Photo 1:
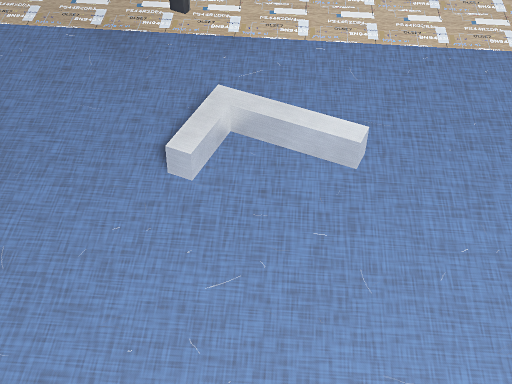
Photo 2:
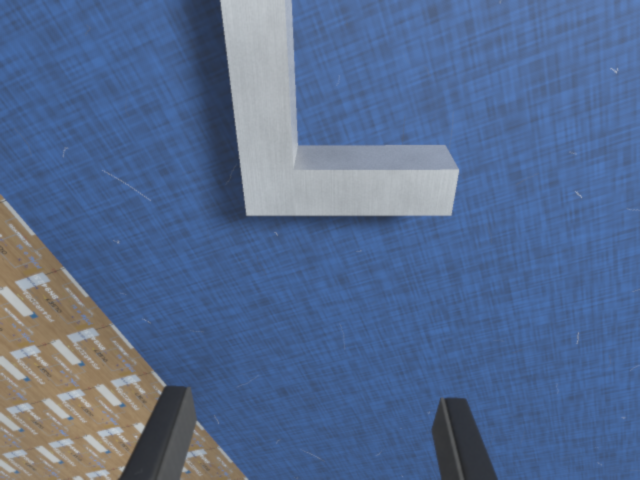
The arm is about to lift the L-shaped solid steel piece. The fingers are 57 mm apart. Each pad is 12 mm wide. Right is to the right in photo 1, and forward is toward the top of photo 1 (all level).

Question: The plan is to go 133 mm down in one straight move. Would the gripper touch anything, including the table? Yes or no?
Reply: Yes
